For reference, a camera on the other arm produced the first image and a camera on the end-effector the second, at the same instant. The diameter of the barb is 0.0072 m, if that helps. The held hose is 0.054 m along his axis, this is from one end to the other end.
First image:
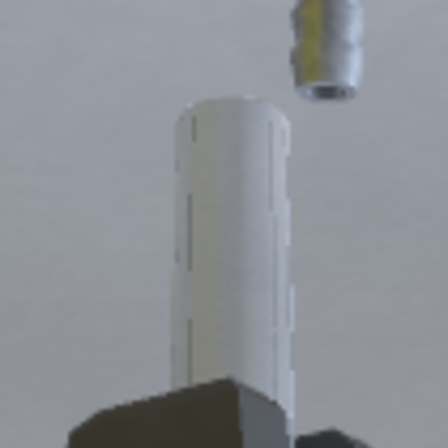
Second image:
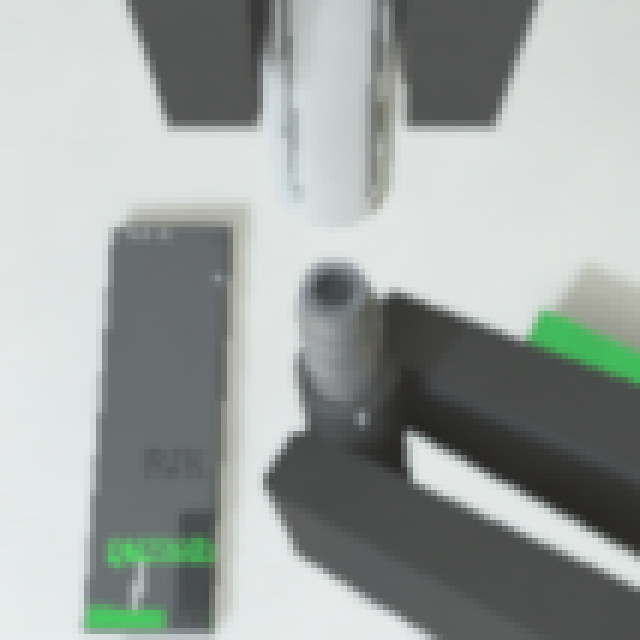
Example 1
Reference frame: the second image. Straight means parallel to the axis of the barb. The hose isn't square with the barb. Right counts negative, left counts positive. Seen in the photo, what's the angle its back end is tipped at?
-3°
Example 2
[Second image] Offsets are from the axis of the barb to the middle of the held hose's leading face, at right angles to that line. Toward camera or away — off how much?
10.4 mm away from the camera.
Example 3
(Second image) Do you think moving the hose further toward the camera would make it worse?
No
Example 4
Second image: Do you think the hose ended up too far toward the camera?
No
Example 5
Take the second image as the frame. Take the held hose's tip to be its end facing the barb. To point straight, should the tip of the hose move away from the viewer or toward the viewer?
toward
